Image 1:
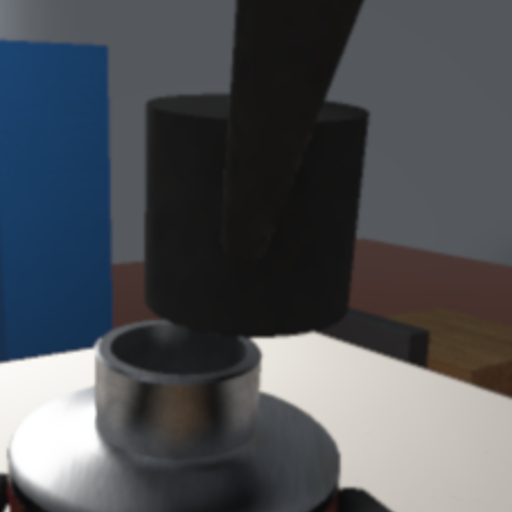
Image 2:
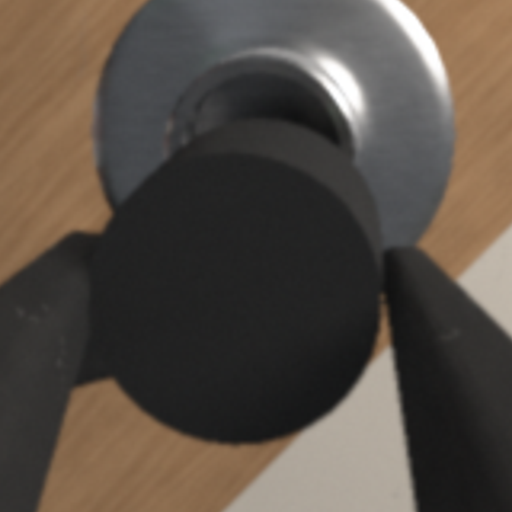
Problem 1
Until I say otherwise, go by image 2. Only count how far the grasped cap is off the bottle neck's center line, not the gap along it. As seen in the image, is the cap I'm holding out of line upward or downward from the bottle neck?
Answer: downward
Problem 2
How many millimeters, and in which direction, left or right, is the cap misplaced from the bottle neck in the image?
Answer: 0.7 mm, right
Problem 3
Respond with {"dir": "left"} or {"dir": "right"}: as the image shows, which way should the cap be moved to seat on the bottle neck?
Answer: {"dir": "left"}
